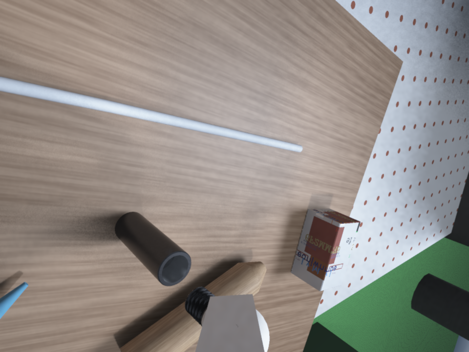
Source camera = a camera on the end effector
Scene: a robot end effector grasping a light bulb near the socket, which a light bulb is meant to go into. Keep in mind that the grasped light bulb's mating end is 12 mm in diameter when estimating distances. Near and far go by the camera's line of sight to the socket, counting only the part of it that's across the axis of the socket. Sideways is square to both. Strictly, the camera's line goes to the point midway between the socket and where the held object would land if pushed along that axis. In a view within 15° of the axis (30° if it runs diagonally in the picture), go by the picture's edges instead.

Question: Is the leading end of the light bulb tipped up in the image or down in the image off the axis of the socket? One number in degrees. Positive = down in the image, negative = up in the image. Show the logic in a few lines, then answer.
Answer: Leading end at (195, 299)
10 mm back along its center line: (210, 312)
If it were straight, that would be at (209, 313)
The difference has a component of 1.1 px up in the image
At about 2.71 px/mm, that's 1.1 / 2.71 = 0.4 mm
Its back end leans asin(0.4 / 10) = 2° that way, so its leading end points down in the image
Answer: 2
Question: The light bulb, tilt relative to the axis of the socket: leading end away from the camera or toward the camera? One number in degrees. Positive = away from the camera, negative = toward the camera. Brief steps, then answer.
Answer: Leading end at (195, 299)
10 mm back along its center line: (210, 312)
If it were straight, that would be at (209, 313)
The difference has a component of 0.4 px away from the camera
At about 1.61 px/mm, that's 0.4 / 1.61 = 0.2 mm
Its back end leans asin(0.2 / 10) = 1° that way, so its leading end points toward the camera
Answer: -1
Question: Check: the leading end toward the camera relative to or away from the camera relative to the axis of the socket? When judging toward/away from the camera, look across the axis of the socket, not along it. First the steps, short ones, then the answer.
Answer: Leading end at (195, 299), socket at (175, 269)
Gap along the axis ≈ 16.1 mm
Pushed straight in, it lands at (176, 279)
Its miss has a component of 7.8 px away from the camera
Scale that way ≈ 1.63 px/mm
Offset = 7.8 / 1.63 = 4.8 mm
Answer: Away
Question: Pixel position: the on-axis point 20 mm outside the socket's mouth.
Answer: (200, 292)
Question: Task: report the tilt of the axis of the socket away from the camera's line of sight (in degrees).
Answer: 44
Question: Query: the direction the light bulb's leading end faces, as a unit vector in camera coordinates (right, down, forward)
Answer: [-0.66, -0.26, 0.70]
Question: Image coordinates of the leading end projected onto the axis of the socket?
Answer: (195, 287)
